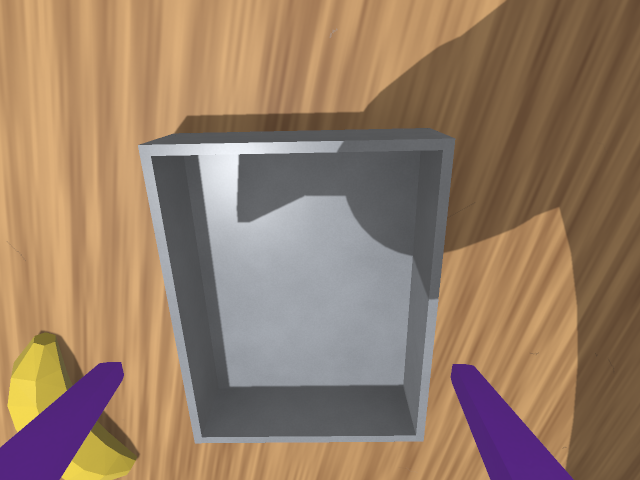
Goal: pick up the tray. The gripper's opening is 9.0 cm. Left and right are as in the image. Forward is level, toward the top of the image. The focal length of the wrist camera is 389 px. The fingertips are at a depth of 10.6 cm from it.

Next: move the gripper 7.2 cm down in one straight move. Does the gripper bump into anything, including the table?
Yes
